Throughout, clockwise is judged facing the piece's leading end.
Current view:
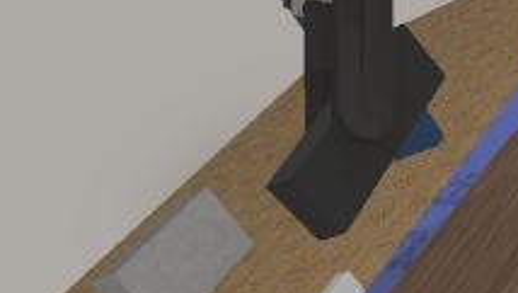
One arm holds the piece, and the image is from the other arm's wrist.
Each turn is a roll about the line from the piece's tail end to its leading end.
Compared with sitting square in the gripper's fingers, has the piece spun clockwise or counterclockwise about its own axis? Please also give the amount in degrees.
15.6 deg clockwise
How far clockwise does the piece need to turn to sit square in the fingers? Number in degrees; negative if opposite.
-15.6
